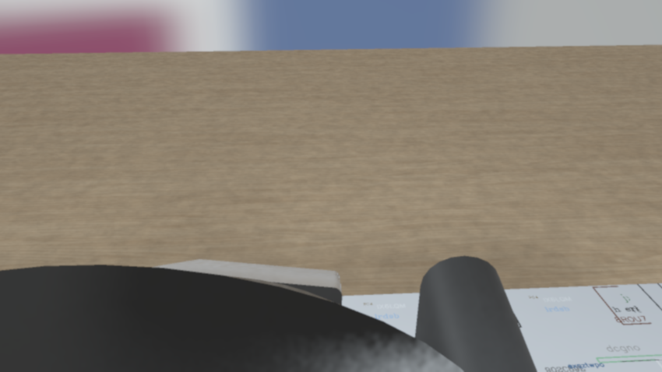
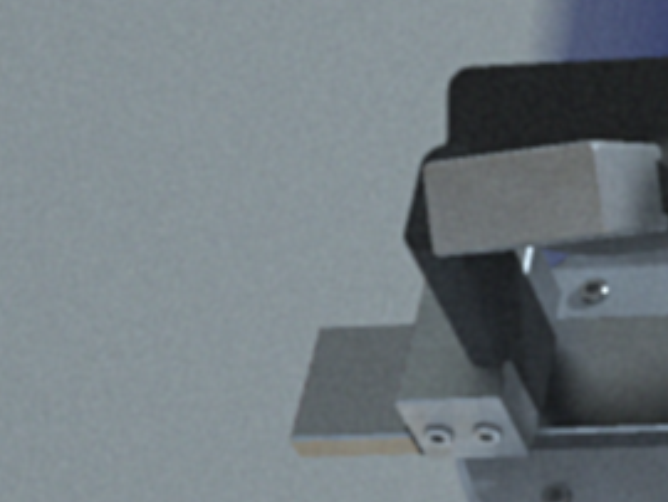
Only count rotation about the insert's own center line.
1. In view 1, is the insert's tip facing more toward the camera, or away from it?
away
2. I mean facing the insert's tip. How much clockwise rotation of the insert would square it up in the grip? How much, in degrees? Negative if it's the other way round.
5
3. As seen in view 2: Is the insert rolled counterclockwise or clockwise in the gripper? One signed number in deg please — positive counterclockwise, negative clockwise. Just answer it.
5
